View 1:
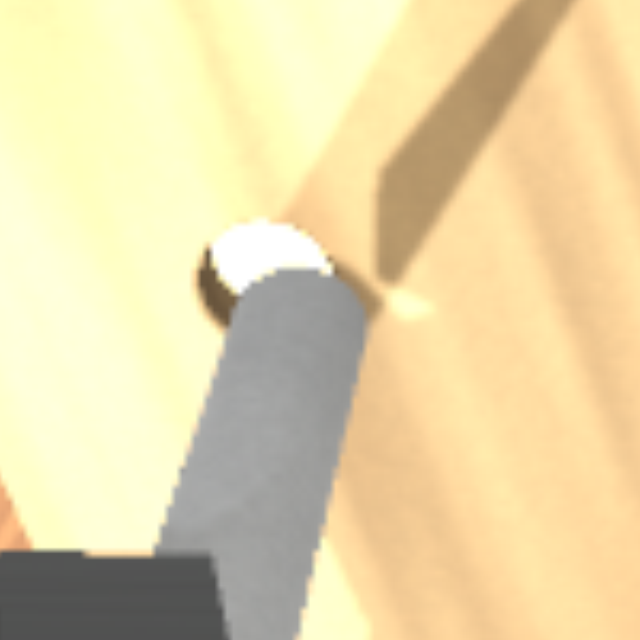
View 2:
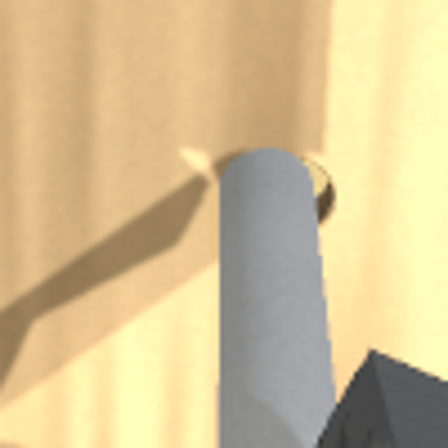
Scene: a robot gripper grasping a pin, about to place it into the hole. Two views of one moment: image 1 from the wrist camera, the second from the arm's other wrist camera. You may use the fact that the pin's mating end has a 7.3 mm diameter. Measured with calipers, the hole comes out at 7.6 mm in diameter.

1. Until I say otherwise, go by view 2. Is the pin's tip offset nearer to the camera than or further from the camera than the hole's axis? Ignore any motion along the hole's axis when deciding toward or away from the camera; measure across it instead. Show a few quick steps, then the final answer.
View 2: tip at [266, 184], hole at [285, 199]
View 1: tip at [302, 318], hole at [265, 286]
Let g be the gap along the axis, d the offset away from view 2's camera, and s the offset to the right in view 2
s ≈ -1.5 mm
In view 2 it looks -1.2 mm out along the axis: 0.52 g + 0.85 d + 0.01 s = -1.2
In view 1 it looks 1.0 mm out along the axis: 0.47 g - 0.66 d + 0.59 s = 1.0
Solving: g = 1.1 mm, d = -2.1 mm
=> Nearer
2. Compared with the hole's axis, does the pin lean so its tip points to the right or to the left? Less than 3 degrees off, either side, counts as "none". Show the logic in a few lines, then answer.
Tip at [266, 184]
30 mm back along its center line: [278, 424]
If it were straight, that would be at [269, 436]
The difference has a component of 9.9 px to the right
At about 16.4 px/mm, that's 9.9 / 16.4 = 0.6 mm
Its rear end leans asin(0.6 / 30) = 1° that way, so its tip points to the left
=> none
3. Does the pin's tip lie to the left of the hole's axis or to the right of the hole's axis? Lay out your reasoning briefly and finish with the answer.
Tip at [266, 184], hole at [285, 199]
Gap along the axis ≈ 1.1 mm
Pushed straight in, it lands at [266, 177]
Its miss has a component of 18.7 px to the left
Scale that way ≈ 12.71 px/mm
Offset = 18.7 / 12.71 = 1.5 mm
=> Left
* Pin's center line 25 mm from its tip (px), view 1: [225, 592]
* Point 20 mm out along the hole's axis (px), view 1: [202, 477]
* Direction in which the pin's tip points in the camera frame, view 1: [0.13, -0.42, 0.90]
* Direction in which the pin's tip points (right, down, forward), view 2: [-0.13, -0.41, 0.90]
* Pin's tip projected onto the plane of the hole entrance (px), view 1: [305, 309]
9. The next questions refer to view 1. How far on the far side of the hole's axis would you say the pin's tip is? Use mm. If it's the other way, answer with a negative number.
+0.6
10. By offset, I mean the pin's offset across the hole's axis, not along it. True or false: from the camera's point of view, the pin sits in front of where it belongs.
False
